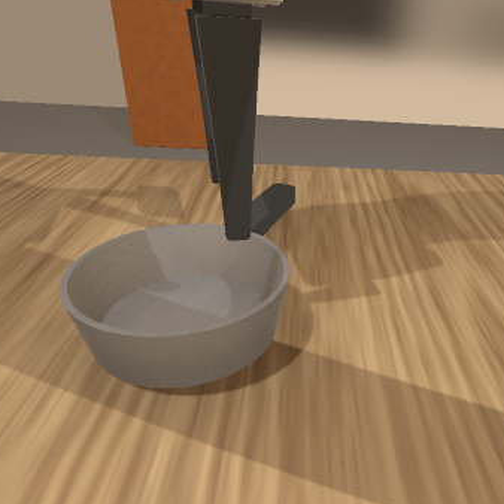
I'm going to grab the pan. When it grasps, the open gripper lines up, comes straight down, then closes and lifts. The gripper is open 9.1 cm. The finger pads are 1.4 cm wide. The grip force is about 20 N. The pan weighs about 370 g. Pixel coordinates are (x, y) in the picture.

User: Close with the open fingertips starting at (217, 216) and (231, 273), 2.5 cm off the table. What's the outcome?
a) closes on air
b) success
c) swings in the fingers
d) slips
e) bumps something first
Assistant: c
